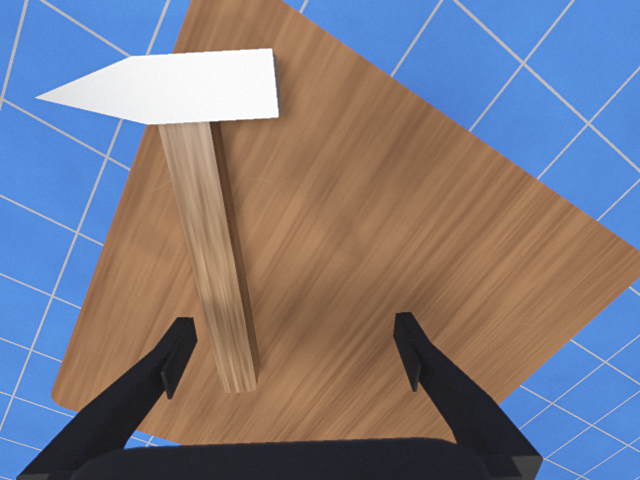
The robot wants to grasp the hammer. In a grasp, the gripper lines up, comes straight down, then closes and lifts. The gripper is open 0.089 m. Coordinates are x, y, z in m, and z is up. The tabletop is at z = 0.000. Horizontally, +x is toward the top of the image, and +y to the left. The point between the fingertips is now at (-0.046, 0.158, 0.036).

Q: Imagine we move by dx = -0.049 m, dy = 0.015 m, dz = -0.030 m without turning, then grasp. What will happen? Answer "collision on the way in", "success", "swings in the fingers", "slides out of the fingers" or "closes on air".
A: swings in the fingers

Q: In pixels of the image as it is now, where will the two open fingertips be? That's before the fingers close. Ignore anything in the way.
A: (198, 362) and (348, 358)

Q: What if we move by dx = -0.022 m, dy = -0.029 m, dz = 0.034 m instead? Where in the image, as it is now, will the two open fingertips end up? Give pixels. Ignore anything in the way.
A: (254, 432) and (484, 425)

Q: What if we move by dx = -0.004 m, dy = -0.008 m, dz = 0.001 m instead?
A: (215, 337) and (412, 332)

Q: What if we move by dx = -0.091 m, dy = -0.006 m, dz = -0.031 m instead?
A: (242, 409) and (378, 405)

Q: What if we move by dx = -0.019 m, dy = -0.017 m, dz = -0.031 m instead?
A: (249, 318) and (407, 315)
